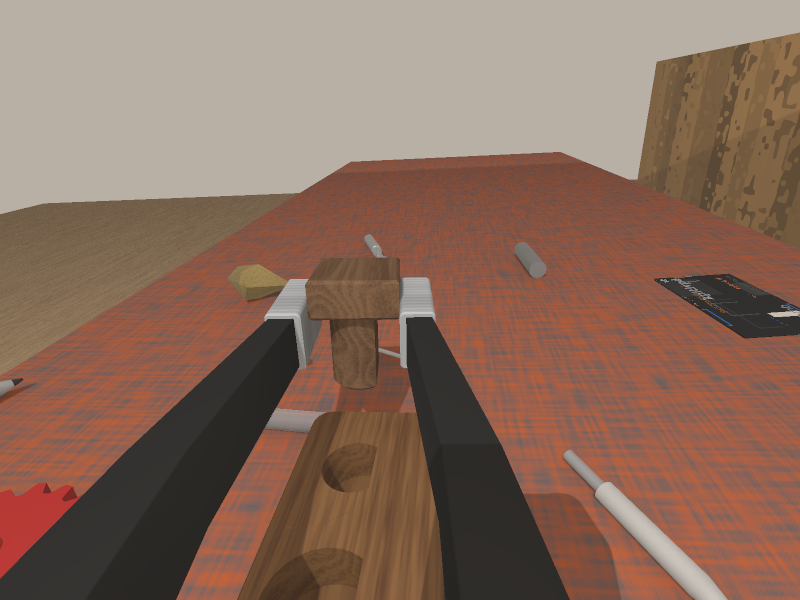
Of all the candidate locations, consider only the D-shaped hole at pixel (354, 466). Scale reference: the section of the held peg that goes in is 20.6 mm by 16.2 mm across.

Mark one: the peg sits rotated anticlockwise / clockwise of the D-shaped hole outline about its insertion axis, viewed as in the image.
anticlockwise

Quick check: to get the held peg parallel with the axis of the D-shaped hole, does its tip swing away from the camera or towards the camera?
Away

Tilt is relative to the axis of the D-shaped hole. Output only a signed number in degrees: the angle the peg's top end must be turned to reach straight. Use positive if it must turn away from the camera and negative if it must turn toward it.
-3

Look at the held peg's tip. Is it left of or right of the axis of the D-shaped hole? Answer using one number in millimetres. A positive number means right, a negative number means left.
6

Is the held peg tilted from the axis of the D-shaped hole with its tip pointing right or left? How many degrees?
Left, 3 degrees

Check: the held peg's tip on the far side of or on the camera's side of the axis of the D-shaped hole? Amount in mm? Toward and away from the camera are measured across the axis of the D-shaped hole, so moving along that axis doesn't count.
Far side, 30 mm

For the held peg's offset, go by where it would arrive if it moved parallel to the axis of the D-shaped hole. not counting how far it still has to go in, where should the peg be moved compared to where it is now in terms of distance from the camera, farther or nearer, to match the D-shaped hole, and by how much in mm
nearer, 30 mm

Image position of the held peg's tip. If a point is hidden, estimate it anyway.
[362, 376]

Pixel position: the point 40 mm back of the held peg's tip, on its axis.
[357, 272]

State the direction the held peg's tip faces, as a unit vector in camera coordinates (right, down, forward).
[0.01, 0.93, 0.36]

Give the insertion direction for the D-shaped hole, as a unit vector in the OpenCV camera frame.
[0.05, 0.91, 0.41]

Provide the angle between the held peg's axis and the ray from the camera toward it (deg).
60 degrees

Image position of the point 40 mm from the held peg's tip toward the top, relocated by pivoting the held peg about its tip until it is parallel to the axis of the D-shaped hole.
[350, 275]

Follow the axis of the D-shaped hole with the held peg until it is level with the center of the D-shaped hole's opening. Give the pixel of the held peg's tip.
[365, 406]
